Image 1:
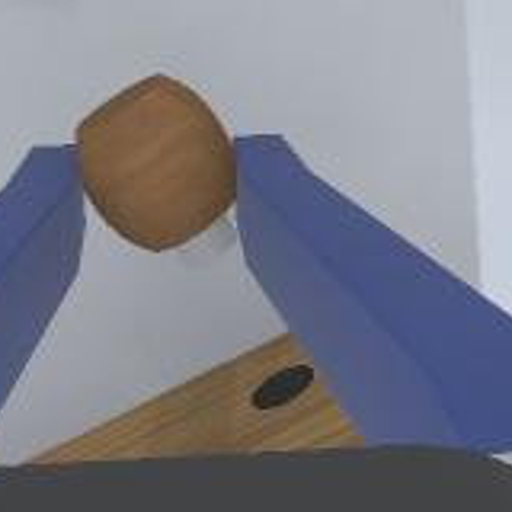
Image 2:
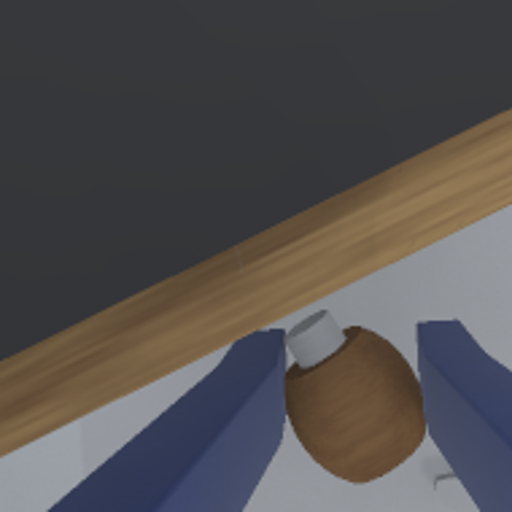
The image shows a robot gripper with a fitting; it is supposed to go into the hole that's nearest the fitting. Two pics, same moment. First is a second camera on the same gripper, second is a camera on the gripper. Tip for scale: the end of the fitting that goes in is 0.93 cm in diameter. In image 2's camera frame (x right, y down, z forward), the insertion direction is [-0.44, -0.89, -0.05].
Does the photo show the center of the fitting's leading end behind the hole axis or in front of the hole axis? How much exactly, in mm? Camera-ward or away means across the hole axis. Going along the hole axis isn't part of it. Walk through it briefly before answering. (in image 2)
Image 2: tip at (305, 324), hole at (243, 199)
Image 1: tip at (212, 251), hole at (282, 386)
Let g be the gap along the axis, d the offset away from image 2's camera, and s the offset to the right in image 2
s ≈ -0.1 mm
In image 2 it looks 24.3 mm out along the axis: 1.0 g - 0.09 d = 24.3
In image 1 it looks 21.4 mm out along the axis: 0.91 g + 0.4 d + 0.1 s = 21.4
Solving: g = 24.2 mm, d = -1.5 mm
Answer: 1.5 mm in front

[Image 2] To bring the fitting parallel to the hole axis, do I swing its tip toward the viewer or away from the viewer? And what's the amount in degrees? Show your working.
Tip at (305, 324)
20 mm back along its center line: (366, 420)
If it were straight, that would be at (356, 425)
The difference has a component of 0.8 px toward the viewer
At about 1.87 px/mm, that's 0.8 / 1.87 = 0.4 mm
Its rear end leans asin(0.4 / 20) = 1° that way, so its tip points away from the viewer
Answer: 1 degree toward

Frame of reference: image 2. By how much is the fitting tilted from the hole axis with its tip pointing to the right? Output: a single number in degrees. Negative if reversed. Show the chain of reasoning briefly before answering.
Tip at (305, 324)
20 mm back along its center line: (366, 420)
If it were straight, that would be at (356, 425)
The difference has a component of 11.0 px to the right
At about 5.8 px/mm, that's 11.0 / 5.8 = 1.9 mm
Its rear end leans asin(1.9 / 20) = 5° that way, so its tip points to the left
Answer: -5
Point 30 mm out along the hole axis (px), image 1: (196, 214)
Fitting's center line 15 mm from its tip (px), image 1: (160, 168)
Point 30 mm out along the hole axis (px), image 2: (319, 351)
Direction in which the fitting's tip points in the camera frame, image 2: [-0.53, -0.85, -0.04]
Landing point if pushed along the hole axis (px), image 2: (242, 200)
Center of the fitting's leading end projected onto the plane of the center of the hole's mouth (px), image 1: (283, 392)
